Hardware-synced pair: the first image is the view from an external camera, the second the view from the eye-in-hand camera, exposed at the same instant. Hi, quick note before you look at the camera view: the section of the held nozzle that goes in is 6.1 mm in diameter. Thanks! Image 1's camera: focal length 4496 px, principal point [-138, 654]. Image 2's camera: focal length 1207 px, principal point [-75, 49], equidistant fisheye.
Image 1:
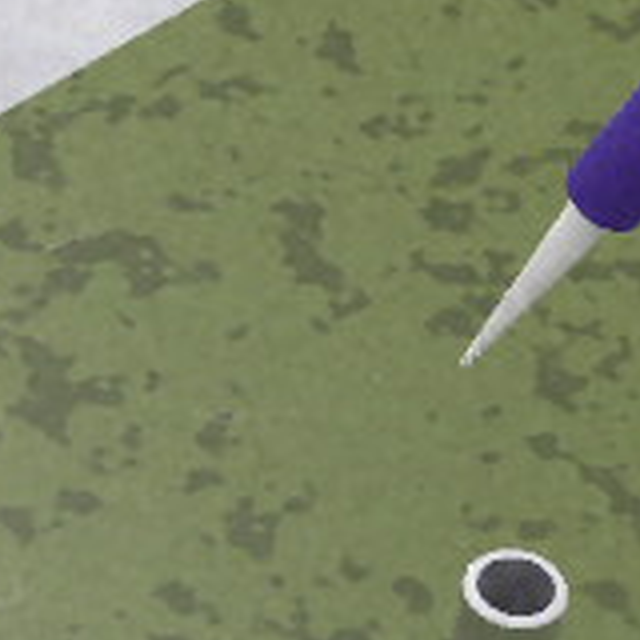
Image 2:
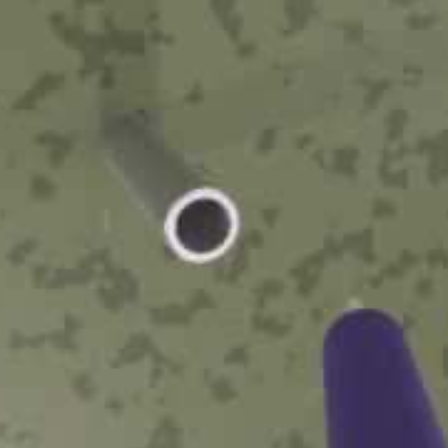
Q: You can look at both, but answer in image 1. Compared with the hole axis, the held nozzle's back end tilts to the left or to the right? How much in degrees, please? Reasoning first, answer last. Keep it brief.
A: Tip at [465, 362]
30 mm back along its center line: [585, 219]
If it were straight, that would be at [499, 185]
The difference has a component of 91.5 px to the right
At about 8.43 px/mm, that's 91.5 / 8.43 = 10.9 mm
Its back end leans asin(10.9 / 30) = 21° that way, so its tip points to the left
So: 21 degrees right
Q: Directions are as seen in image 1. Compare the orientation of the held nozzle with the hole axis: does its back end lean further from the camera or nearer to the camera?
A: nearer
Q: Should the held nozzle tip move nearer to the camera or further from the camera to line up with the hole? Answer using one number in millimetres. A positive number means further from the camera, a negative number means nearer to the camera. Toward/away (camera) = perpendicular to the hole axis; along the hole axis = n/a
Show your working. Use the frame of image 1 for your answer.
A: Image 1: tip at [465, 362], hole at [516, 586]
Image 2: tip at [353, 301], hole at [203, 226]
Let g be the gap along the axis, d the offset away from image 1's camera, and s the offset to the right in image 1
s ≈ -12.1 mm
In image 1 it looks 26.0 mm out along the axis: 0.69 g + 0.73 d + 0.01 s = 26.0
In image 2 it looks 9.4 mm across the axis (right is positive): -0.9 d - 0.44 s = 9.4
Solving: g = 42.6 mm, d = -4.5 mm
So: +4.5
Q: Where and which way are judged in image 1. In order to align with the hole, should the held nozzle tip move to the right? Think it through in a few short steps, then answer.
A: Tip at [465, 362], hole at [516, 586]
Gap along the axis ≈ 42.8 mm
Pushed straight in, it lands at [420, 592]
Its miss has a component of 92.3 px to the left
Scale that way ≈ 7.64 px/mm
Offset = 92.3 / 7.64 = 12.1 mm
So: yes
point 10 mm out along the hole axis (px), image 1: [527, 535]
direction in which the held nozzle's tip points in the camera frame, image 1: [-0.38, 0.52, 0.76]
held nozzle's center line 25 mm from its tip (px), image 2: [360, 334]
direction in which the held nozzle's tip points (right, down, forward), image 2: [0.30, 0.03, 0.95]
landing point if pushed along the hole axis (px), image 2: [270, 224]
